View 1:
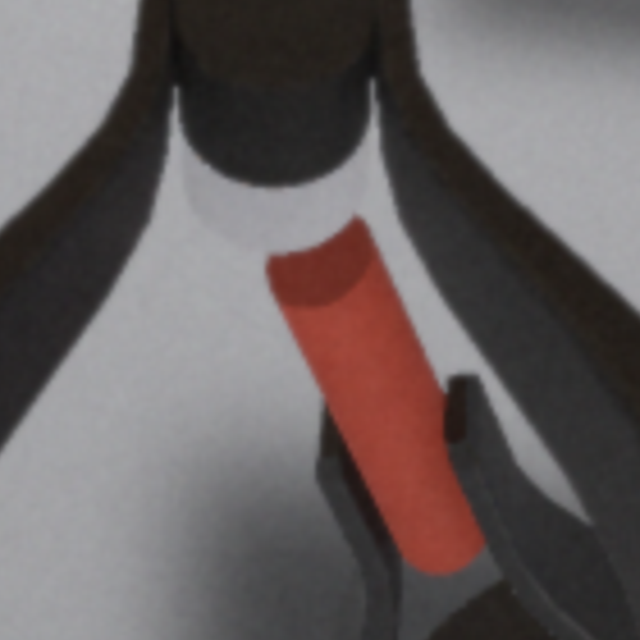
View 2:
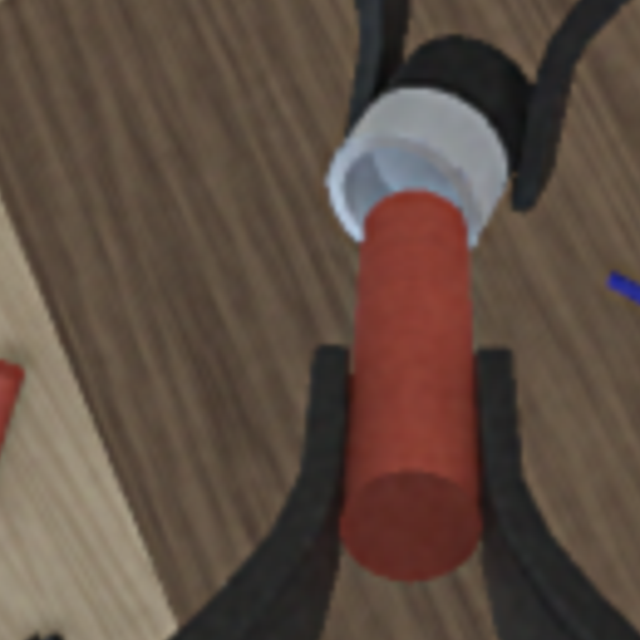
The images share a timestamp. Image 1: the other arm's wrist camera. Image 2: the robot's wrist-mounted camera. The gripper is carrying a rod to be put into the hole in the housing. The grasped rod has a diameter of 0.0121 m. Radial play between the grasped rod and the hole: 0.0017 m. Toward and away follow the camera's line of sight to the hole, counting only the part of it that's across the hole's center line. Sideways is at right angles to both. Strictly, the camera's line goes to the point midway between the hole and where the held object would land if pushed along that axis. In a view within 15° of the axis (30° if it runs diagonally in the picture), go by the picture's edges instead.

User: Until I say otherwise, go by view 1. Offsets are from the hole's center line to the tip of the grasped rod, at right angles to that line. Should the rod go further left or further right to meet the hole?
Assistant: left
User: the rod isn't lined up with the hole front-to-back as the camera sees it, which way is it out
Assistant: forward, toward the camera
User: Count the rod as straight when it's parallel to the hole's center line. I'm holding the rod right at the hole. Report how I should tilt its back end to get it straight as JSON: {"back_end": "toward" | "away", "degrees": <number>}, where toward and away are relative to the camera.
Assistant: {"back_end": "away", "degrees": 7}
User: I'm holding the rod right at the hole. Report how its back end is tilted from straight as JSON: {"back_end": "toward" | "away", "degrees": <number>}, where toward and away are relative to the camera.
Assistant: {"back_end": "toward", "degrees": 7}
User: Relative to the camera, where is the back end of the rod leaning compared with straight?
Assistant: Toward the camera
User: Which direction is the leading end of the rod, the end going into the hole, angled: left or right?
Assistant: left
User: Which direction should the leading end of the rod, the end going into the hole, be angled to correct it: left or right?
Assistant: right
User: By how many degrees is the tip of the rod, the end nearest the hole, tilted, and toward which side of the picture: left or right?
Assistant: 20° to the left
